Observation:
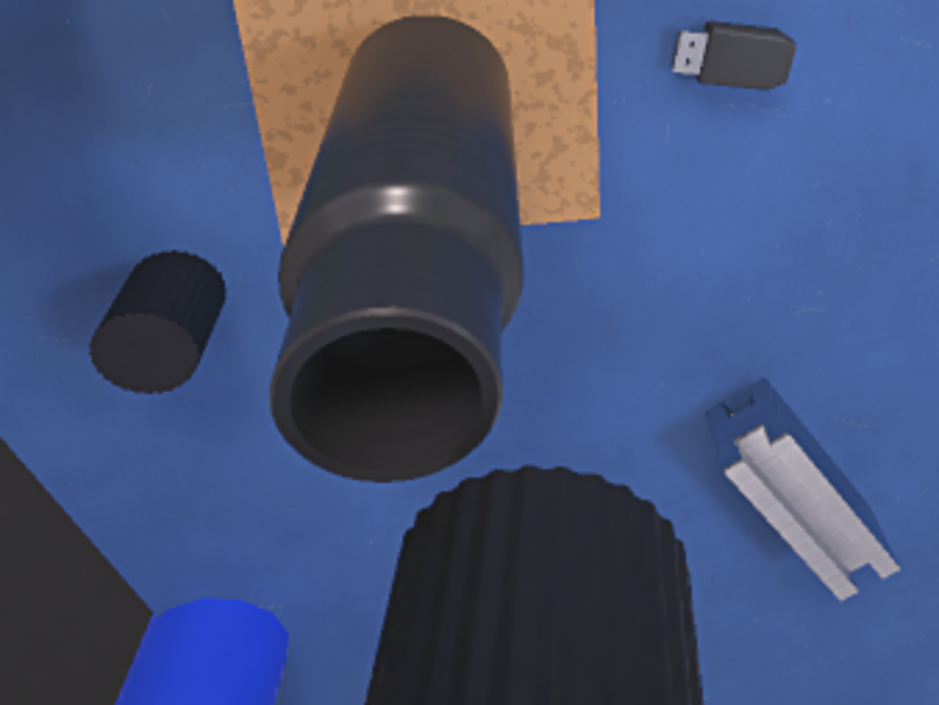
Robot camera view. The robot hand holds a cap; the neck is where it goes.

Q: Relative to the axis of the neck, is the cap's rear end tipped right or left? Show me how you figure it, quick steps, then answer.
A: Leading end at (543, 572)
10 mm back along its center line: (537, 668)
If it were straight, that would be at (550, 669)
The difference has a component of 12.6 px left
At about 9.96 px/mm, that's 12.6 / 9.96 = 1.3 mm
Its rear end leans asin(1.3 / 10) = 7° that way, so its leading end points right
Answer: Left

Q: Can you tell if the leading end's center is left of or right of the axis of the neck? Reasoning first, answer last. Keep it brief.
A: Leading end at (543, 572), neck at (387, 402)
Gap along the axis ≈ 13.4 mm
Pushed straight on, it lands at (535, 469)
Its miss has a component of 150.1 px right
Scale that way ≈ 8.25 px/mm
Offset = 150.1 / 8.25 = 18.2 mm
Answer: Right

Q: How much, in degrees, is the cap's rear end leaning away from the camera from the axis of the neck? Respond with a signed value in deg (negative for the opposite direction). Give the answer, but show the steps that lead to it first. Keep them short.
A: Leading end at (543, 572)
10 mm back along its center line: (537, 668)
If it were straight, that would be at (550, 669)
The difference has a component of 0.6 px toward the camera
At about 6.38 px/mm, that's 0.6 / 6.38 = 0.1 mm
Its rear end leans asin(0.1 / 10) = 1° that way, so its leading end points away from the camera
Answer: -1

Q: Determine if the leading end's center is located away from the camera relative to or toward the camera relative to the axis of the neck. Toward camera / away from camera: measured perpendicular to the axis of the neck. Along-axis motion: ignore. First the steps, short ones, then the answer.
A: Leading end at (543, 572), neck at (387, 402)
Gap along the axis ≈ 13.4 mm
Pushed straight on, it lands at (535, 469)
Its miss has a component of 72.2 px away from the camera
Scale that way ≈ 6.08 px/mm
Offset = 72.2 / 6.08 = 11.9 mm
Answer: Away

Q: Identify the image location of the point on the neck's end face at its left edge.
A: (273, 406)

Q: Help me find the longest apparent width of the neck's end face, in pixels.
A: 225 px

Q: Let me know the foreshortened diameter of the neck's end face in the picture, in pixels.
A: 167 px

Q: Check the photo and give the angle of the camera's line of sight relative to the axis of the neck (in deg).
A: 46 degrees
